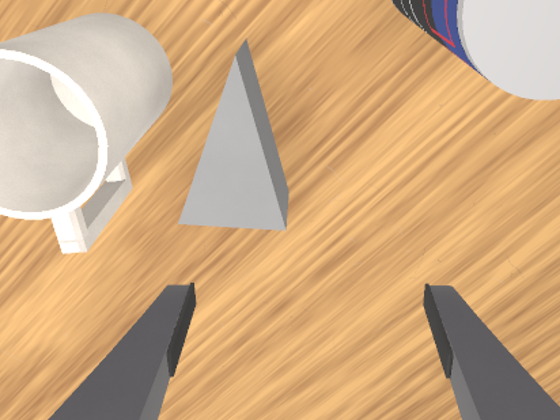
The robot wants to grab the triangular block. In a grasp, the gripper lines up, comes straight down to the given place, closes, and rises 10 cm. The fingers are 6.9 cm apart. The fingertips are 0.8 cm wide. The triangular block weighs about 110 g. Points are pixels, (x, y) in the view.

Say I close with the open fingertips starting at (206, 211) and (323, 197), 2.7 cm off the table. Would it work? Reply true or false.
false
